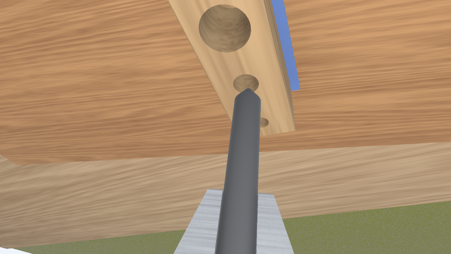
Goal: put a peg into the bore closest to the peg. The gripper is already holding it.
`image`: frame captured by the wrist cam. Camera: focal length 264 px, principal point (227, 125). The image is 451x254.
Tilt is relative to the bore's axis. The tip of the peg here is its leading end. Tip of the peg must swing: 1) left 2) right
1
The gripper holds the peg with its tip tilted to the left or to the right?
The tip is tilted to the right.
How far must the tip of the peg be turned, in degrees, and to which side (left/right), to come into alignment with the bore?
2 degrees, left
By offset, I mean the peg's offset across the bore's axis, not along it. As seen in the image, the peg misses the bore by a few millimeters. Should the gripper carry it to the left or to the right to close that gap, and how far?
To the left, 1.2 mm
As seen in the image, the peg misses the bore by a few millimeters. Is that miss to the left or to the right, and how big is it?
To the right, 1.2 mm
